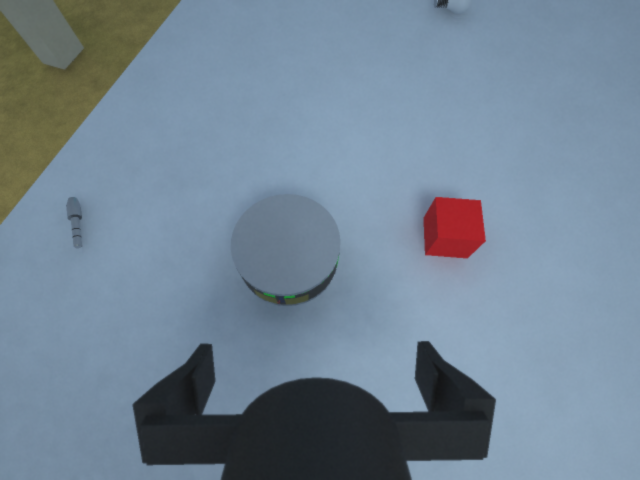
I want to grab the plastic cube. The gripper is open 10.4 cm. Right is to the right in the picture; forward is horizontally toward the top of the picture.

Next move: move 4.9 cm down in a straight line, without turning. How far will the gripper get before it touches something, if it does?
All the way
